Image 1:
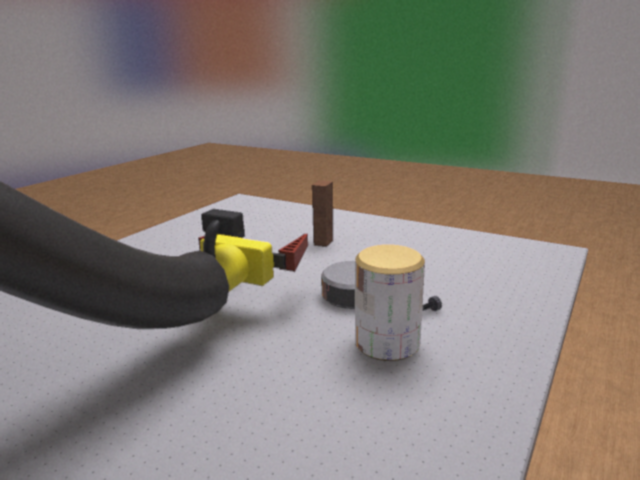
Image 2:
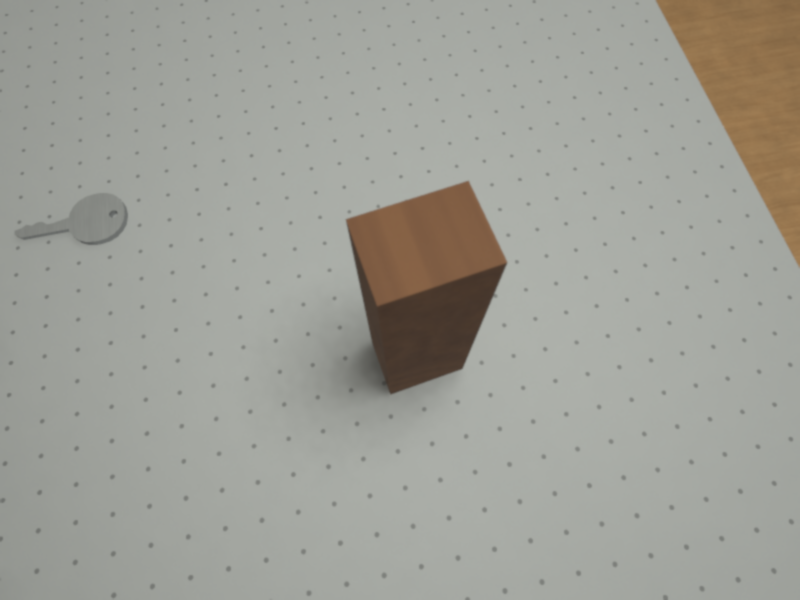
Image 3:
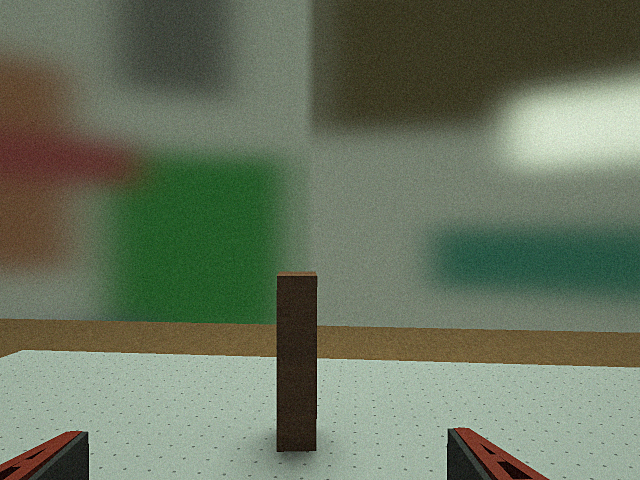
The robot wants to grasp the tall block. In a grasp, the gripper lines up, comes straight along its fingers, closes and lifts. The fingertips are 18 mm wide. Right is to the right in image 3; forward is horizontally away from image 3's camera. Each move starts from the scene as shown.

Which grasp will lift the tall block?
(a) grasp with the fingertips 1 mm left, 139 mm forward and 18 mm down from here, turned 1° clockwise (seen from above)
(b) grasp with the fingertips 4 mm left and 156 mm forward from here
(b)
